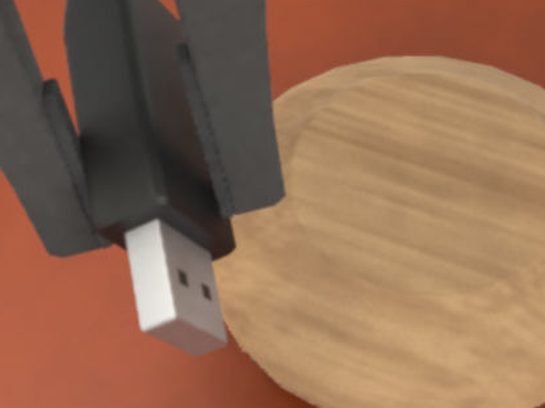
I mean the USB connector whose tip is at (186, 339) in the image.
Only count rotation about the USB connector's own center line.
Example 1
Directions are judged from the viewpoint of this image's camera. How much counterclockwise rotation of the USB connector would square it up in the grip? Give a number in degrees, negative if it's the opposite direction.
-19

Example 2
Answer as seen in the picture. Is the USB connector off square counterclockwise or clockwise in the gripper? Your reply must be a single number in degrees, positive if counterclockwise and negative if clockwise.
19

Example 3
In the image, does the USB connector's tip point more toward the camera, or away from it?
toward

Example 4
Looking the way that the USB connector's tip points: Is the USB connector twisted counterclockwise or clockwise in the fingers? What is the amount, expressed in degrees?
19° clockwise
